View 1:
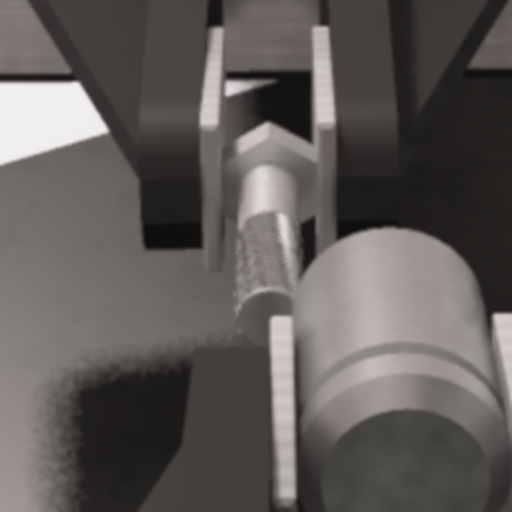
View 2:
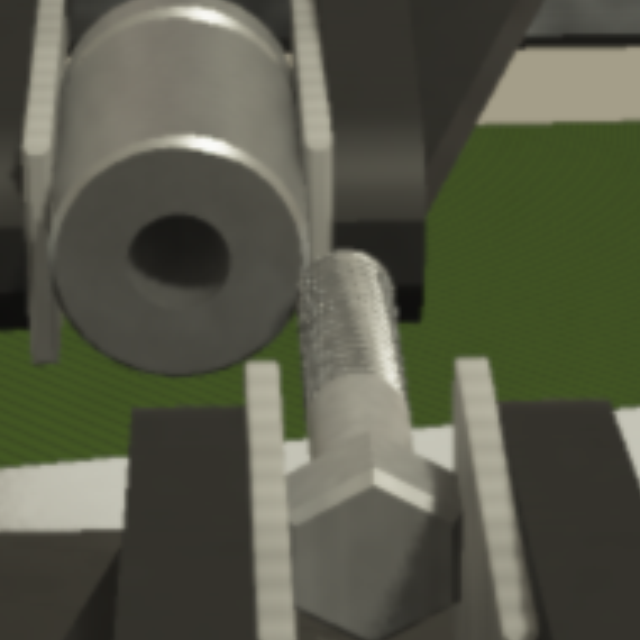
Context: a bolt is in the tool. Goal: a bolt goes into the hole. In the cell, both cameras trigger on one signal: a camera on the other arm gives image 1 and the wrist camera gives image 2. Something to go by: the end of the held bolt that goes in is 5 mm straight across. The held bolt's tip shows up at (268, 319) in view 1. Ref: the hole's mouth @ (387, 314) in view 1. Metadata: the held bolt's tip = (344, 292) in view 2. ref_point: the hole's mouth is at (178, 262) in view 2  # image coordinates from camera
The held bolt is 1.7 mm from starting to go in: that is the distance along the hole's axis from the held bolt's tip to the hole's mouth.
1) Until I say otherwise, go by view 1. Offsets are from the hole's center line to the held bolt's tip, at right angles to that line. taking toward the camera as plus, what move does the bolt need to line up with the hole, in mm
+0.8 mm

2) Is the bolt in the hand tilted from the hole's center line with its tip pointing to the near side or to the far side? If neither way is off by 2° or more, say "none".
none
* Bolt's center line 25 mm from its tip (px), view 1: (269, 186)
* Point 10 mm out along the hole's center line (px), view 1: (381, 256)
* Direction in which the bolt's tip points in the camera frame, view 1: [0.02, 0.46, -0.89]
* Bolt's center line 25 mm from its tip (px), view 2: (369, 526)
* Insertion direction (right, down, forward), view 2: [-0.02, -0.45, 0.89]
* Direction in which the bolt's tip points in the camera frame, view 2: [-0.02, -0.45, 0.89]
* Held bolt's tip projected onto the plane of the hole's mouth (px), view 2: (342, 279)
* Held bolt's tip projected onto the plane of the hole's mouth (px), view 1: (268, 329)
